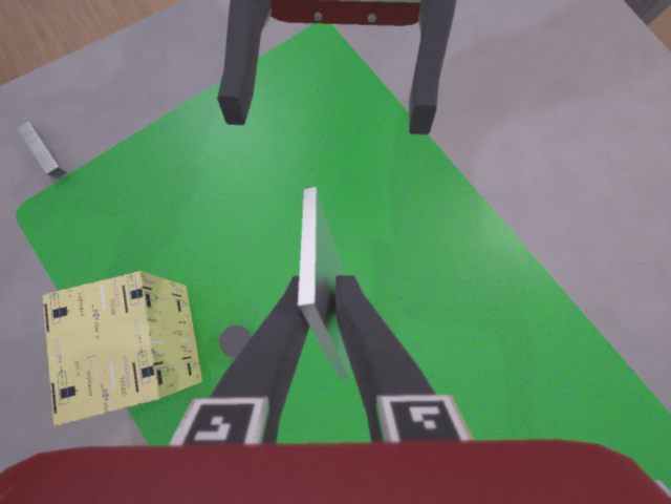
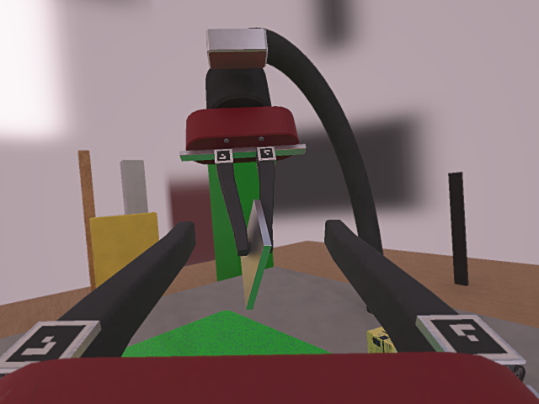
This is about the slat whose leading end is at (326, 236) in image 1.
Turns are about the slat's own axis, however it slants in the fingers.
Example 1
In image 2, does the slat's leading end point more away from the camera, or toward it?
Toward

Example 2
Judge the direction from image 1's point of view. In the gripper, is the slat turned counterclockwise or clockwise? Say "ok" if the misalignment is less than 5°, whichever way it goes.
Counterclockwise

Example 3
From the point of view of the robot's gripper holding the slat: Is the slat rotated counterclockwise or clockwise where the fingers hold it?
Counterclockwise

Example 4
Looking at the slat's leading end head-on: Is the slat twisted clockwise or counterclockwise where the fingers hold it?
Clockwise
